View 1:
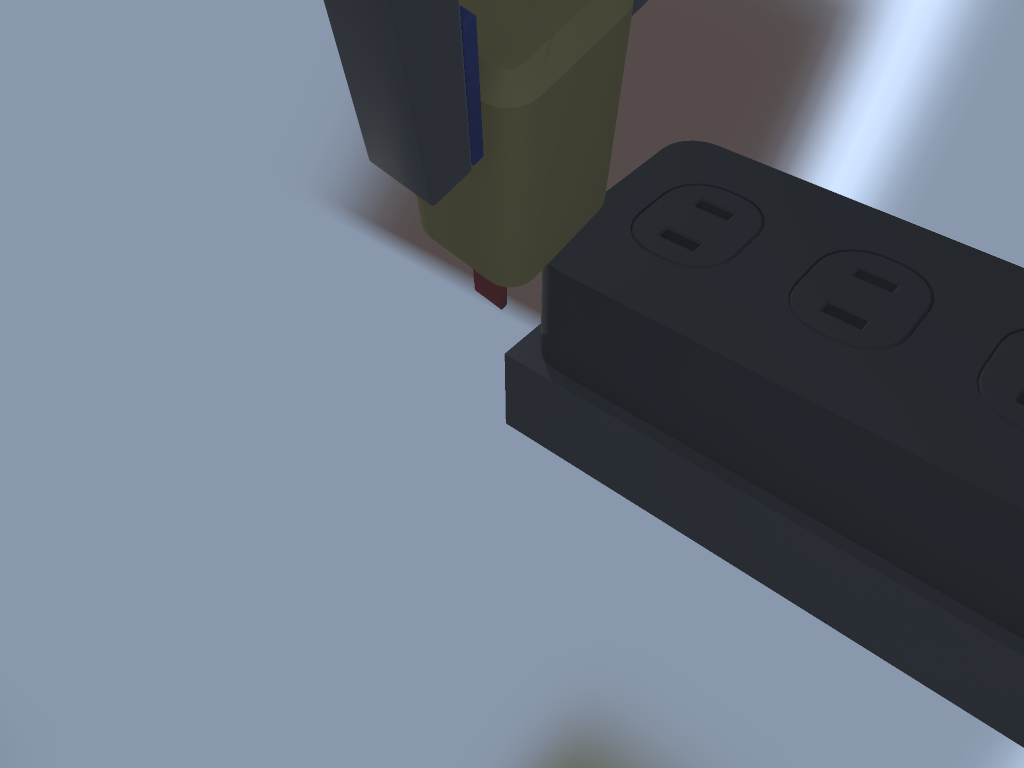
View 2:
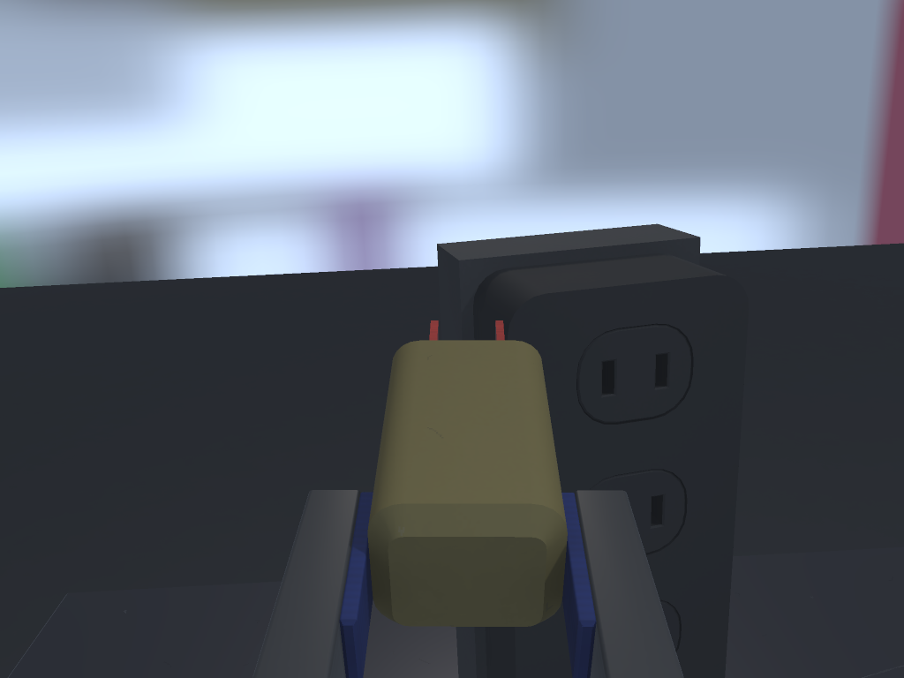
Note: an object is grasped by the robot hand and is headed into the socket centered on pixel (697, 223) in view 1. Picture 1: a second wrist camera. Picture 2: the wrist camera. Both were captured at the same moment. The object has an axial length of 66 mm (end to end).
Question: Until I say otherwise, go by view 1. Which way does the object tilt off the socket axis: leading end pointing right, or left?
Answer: left

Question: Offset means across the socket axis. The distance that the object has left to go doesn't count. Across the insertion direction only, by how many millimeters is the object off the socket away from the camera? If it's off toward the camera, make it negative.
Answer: -24.5 mm

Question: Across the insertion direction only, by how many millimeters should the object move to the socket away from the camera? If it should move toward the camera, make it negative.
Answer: +24.5 mm

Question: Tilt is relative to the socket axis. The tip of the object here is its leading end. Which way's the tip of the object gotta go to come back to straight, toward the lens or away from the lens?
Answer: Toward

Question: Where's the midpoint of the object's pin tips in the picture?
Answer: [513, 274]

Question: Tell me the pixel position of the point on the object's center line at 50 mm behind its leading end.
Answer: [512, 81]

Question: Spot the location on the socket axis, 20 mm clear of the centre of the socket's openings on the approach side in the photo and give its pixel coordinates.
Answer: [712, 134]

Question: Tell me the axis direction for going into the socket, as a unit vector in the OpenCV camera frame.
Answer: [0.01, 0.69, 0.72]

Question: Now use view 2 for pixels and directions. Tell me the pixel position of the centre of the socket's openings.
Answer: [635, 374]

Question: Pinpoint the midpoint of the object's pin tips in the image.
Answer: [466, 333]

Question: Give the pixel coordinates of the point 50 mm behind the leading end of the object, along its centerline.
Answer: [467, 503]

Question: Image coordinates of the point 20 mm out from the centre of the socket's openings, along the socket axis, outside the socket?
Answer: [682, 407]

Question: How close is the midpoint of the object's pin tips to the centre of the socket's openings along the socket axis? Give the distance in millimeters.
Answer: 3.8 mm

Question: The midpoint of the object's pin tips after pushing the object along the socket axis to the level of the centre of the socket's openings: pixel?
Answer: [462, 328]

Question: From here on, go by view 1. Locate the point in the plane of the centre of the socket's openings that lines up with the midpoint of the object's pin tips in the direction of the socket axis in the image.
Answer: [514, 290]

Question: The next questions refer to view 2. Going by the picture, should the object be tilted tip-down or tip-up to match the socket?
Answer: tip-down

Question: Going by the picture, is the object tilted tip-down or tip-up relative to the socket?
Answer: tip-up
